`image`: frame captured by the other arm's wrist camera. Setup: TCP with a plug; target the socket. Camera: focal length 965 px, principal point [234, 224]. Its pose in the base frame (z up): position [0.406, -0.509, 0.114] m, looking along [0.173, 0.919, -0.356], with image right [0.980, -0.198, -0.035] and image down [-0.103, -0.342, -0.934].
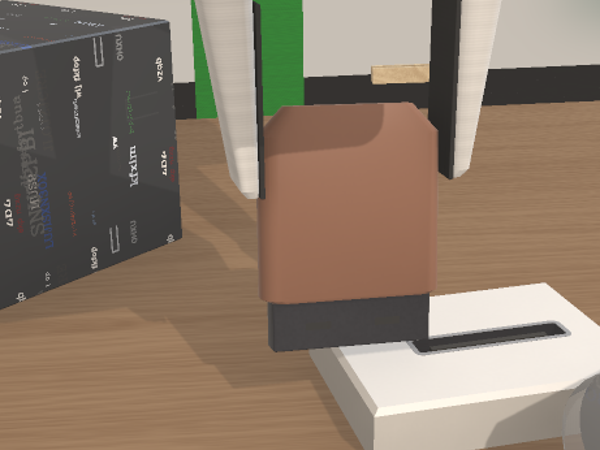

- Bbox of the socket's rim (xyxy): [410, 322, 567, 353]
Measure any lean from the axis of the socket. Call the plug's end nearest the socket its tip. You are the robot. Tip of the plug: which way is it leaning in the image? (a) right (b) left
a
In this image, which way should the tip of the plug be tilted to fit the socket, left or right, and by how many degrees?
Left, 1.9 degrees
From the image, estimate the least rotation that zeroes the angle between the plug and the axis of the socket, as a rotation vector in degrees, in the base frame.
[12, -3, 0]
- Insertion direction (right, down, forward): [0.04, 0.93, 0.36]
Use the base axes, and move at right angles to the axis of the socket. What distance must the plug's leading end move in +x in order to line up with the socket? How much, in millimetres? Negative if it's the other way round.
33.3
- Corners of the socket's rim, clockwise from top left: [410, 341], [554, 322], [567, 333], [420, 353]
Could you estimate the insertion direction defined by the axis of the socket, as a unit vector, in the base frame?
[0.00, 0.00, -1.00]
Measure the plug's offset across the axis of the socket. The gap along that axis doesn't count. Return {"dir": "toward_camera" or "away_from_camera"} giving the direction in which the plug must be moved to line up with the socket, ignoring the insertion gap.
{"dir": "away_from_camera"}
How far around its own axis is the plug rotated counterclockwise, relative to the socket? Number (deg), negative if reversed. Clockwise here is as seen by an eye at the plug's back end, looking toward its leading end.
1.0
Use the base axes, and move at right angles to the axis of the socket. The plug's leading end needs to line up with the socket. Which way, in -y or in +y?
+y
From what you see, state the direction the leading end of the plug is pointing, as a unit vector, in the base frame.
[-0.05, -0.21, -0.98]
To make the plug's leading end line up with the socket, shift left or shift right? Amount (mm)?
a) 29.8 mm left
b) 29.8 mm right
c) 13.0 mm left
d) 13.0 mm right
b
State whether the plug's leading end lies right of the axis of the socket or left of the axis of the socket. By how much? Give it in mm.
29.8 mm left
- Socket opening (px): [489, 337]
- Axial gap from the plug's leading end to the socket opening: 4.6 mm
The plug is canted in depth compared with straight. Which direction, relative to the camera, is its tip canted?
Toward the camera
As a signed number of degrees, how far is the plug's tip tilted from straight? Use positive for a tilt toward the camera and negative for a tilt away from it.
+12.3°
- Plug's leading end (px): [349, 342]
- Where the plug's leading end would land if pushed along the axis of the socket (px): [349, 361]
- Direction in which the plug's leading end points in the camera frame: [0.02, 0.99, 0.15]
